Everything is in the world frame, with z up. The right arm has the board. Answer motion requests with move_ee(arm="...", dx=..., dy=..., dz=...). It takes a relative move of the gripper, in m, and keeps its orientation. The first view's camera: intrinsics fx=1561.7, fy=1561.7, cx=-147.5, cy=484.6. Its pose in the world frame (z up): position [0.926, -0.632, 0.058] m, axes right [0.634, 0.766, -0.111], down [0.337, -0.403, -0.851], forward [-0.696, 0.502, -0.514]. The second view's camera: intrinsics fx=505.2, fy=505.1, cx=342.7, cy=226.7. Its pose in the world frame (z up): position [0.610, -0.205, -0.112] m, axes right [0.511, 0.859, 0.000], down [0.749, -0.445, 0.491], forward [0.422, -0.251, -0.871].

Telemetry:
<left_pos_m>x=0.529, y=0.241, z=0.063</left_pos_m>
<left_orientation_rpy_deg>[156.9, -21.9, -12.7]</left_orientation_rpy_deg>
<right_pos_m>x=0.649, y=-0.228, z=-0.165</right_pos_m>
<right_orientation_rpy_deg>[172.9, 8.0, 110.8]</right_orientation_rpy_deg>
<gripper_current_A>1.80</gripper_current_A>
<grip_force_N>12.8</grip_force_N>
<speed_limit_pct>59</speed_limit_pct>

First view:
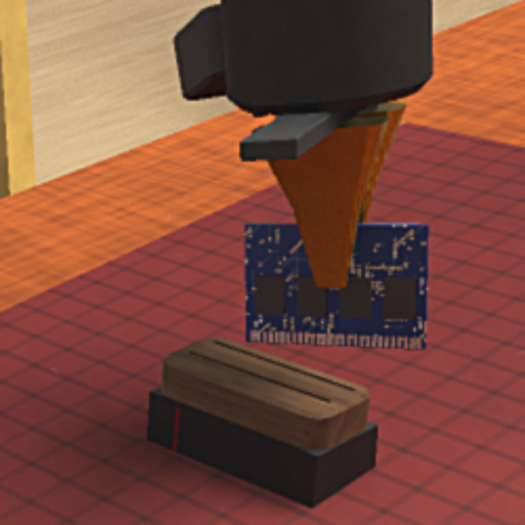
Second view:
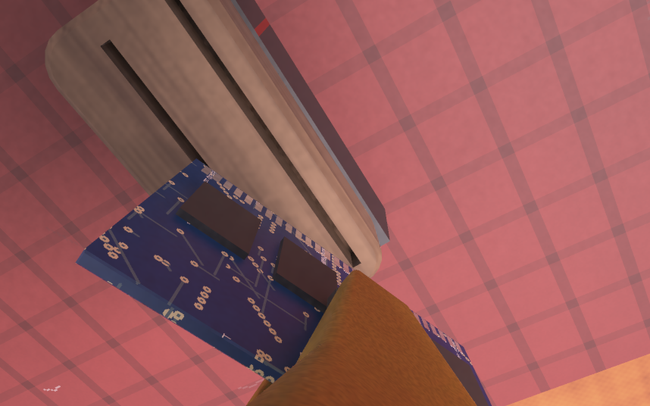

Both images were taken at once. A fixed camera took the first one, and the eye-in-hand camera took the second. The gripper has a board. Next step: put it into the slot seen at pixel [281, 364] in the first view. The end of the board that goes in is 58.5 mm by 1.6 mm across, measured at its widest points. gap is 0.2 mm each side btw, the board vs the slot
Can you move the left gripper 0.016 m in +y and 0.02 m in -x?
move_ee(arm="left", dx=-0.020, dy=0.016, dz=0.000)

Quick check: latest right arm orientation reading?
[172.9, 8.0, 110.8]
